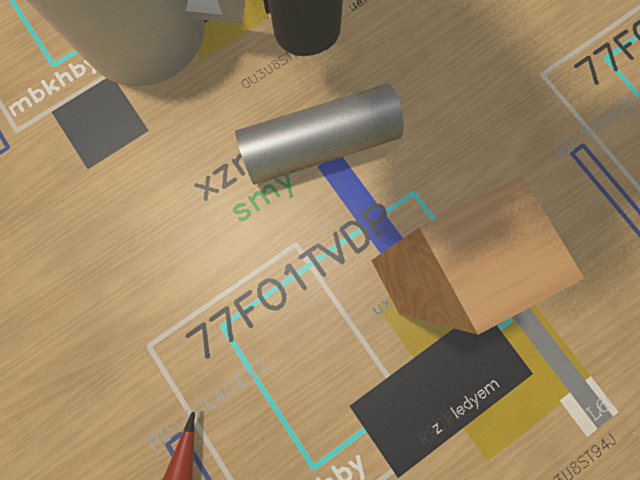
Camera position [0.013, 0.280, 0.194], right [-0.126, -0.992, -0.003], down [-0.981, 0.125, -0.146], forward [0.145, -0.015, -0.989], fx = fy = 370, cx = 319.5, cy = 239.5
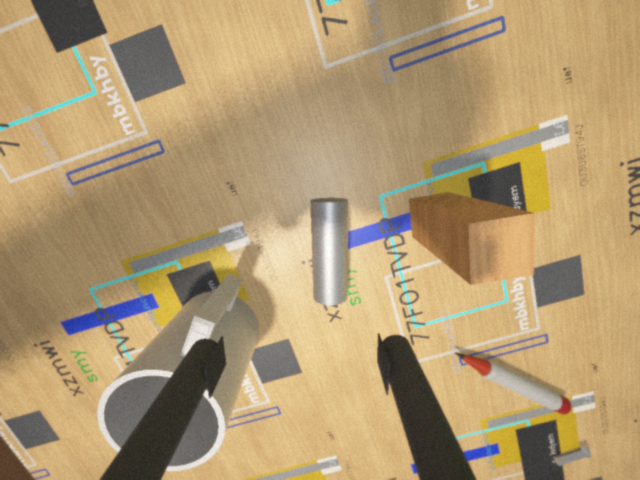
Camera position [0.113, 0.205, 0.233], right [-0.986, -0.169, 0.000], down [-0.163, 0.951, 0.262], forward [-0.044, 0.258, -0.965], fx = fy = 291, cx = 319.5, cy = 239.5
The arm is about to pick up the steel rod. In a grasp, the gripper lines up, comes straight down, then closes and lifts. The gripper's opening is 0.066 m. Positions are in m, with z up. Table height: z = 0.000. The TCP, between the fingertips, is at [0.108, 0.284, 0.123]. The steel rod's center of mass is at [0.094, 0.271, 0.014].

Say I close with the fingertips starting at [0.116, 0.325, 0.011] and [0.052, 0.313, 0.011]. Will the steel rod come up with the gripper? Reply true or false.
false
